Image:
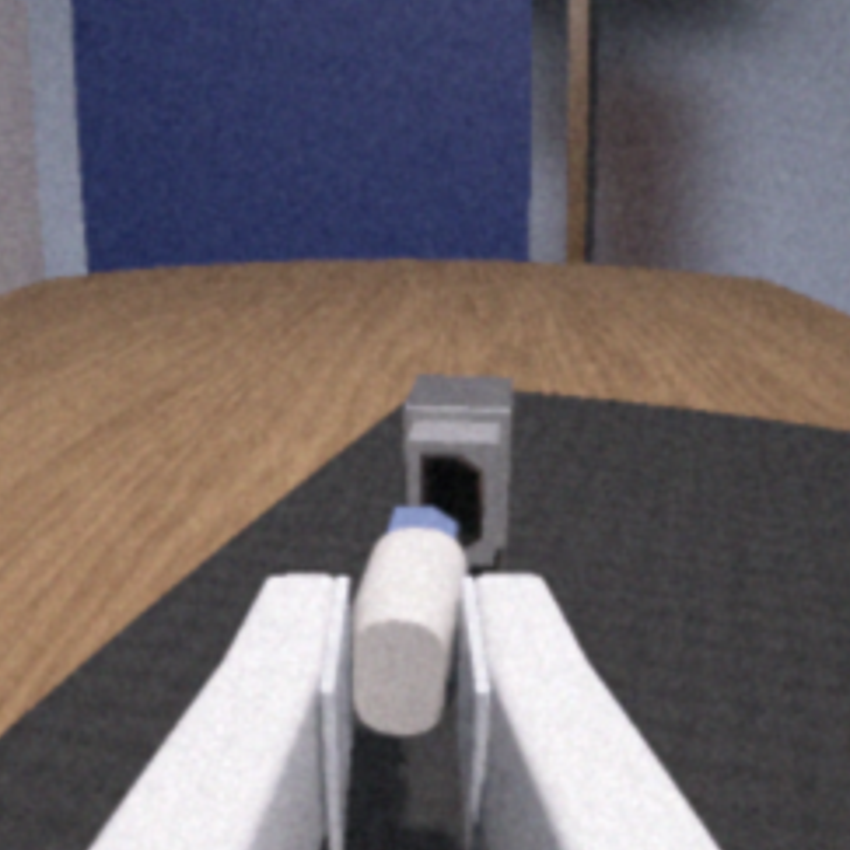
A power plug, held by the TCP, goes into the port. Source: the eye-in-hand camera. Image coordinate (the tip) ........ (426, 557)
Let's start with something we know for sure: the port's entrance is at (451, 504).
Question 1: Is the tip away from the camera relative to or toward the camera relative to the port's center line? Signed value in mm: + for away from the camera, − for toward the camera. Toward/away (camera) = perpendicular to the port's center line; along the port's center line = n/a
0.8

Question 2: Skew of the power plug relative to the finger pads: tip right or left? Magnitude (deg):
6° right
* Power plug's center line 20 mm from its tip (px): (413, 614)
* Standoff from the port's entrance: 23.3 mm
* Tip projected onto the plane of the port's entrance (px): (438, 505)
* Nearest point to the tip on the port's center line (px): (441, 555)
